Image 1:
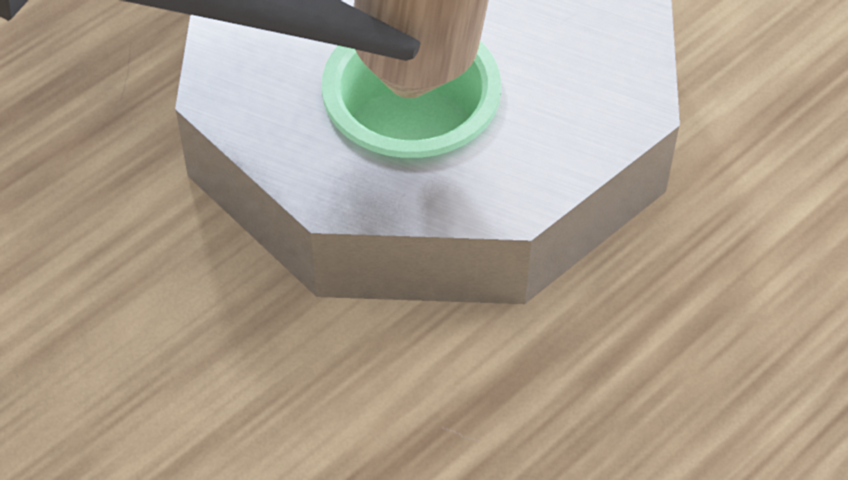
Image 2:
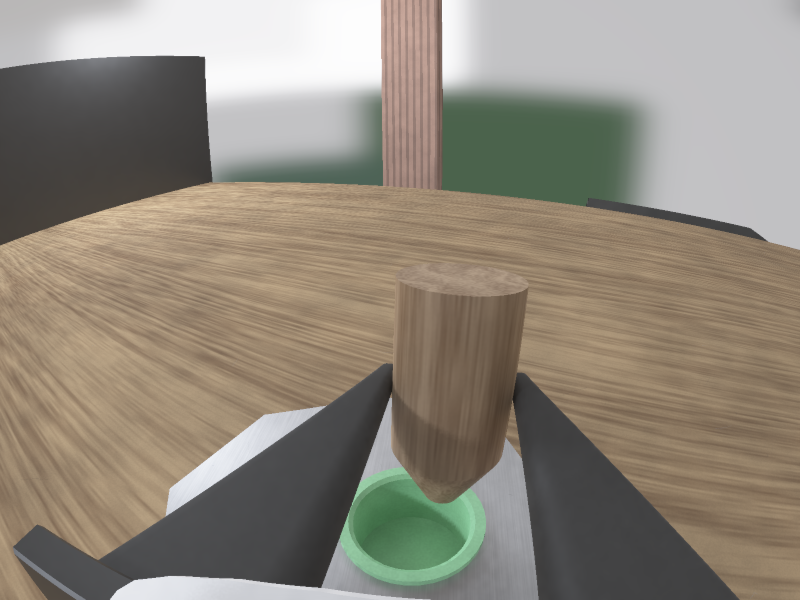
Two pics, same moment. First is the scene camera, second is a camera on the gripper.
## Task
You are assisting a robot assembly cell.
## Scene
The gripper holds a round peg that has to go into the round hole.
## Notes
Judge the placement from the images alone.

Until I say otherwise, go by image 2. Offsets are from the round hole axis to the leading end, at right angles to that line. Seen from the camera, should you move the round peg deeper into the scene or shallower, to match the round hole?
Shallower
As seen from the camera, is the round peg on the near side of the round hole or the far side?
far
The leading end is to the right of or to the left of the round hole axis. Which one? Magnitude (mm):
7.5 mm right
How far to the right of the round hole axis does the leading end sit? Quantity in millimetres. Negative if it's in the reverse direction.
7.5
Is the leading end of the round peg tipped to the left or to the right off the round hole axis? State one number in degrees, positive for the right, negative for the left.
-2
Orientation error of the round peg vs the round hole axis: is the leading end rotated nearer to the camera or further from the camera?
Nearer
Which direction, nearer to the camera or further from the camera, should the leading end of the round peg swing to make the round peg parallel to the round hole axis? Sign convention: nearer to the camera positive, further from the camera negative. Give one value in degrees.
-7
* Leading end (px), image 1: (408, 81)
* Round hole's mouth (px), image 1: (411, 81)
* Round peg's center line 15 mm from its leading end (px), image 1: (414, 38)
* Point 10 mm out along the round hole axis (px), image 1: (411, 51)
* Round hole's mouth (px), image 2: (411, 518)
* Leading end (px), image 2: (441, 492)
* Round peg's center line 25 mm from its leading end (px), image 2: (450, 413)
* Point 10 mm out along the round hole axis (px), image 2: (412, 496)
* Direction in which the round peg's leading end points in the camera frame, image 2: [-0.03, 0.96, 0.29]
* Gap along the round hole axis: 9.1 mm
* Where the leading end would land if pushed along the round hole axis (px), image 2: (439, 512)
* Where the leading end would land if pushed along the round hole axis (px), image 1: (408, 108)
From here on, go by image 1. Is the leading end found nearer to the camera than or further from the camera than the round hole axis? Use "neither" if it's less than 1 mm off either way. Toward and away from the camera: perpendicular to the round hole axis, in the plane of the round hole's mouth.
Nearer
